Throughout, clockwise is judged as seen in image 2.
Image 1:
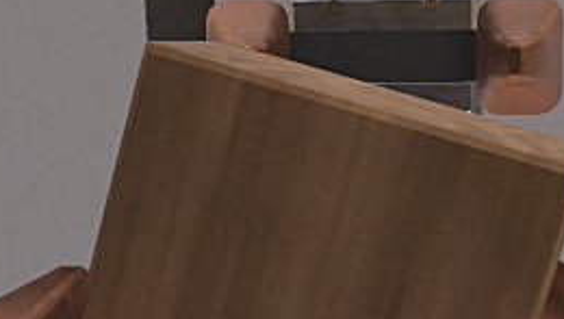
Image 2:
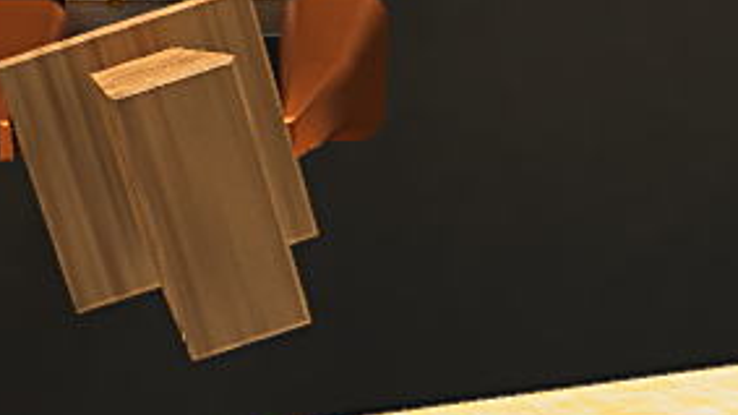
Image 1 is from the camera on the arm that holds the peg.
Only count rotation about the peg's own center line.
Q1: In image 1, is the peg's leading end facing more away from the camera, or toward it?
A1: away
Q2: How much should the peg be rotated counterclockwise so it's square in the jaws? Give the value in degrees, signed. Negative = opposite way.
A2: -16
